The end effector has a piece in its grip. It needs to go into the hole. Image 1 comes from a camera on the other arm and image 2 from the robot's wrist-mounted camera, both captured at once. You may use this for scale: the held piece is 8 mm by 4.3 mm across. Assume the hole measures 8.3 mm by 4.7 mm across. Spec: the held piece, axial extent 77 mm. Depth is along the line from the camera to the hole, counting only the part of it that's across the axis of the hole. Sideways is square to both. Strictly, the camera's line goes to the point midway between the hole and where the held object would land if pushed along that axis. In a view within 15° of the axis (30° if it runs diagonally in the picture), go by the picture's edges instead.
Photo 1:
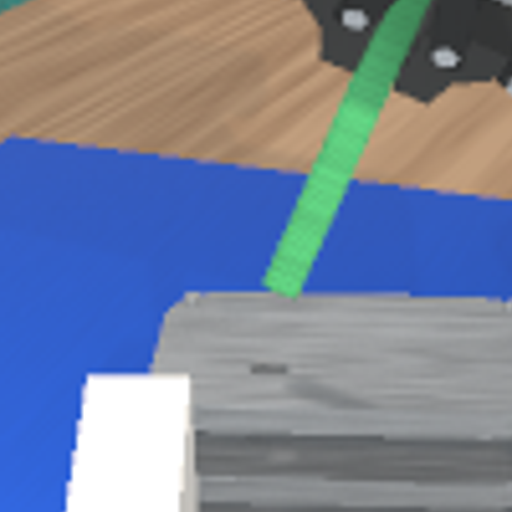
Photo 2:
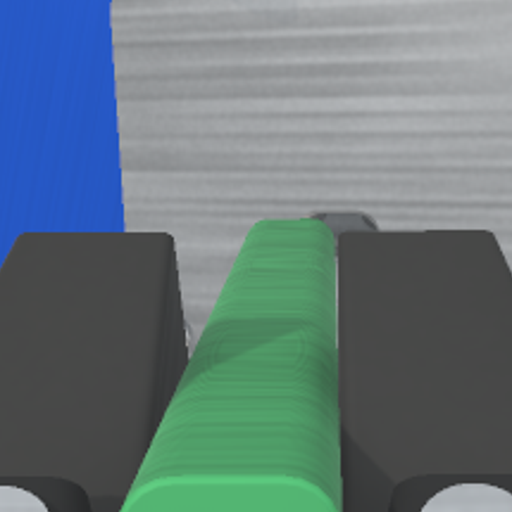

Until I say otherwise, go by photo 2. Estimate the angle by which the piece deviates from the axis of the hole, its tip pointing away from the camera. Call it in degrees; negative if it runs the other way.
20.8
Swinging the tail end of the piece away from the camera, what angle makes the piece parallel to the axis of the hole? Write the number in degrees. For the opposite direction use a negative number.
20.8
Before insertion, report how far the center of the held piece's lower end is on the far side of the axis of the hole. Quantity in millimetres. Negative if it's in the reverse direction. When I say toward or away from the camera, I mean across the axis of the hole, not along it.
-2.9
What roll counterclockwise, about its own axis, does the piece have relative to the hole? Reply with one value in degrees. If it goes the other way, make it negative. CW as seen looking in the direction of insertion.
-1.7
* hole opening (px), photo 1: [269, 368]
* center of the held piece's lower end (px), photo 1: [280, 290]
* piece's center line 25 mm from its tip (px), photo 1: [326, 185]
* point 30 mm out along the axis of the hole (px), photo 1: [269, 237]
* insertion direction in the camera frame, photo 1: [-0.01, 0.87, 0.50]
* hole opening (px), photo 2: [338, 236]
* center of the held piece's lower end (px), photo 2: [290, 242]
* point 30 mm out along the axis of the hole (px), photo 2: [206, 295]
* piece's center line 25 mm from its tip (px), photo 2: [280, 288]
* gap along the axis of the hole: 17.1 mm
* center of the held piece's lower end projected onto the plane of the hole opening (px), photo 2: [357, 214]
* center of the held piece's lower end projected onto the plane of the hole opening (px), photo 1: [279, 363]
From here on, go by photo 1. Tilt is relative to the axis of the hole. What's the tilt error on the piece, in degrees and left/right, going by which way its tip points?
21.8° left
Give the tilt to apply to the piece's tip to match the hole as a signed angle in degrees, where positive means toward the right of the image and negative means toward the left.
+21.8°
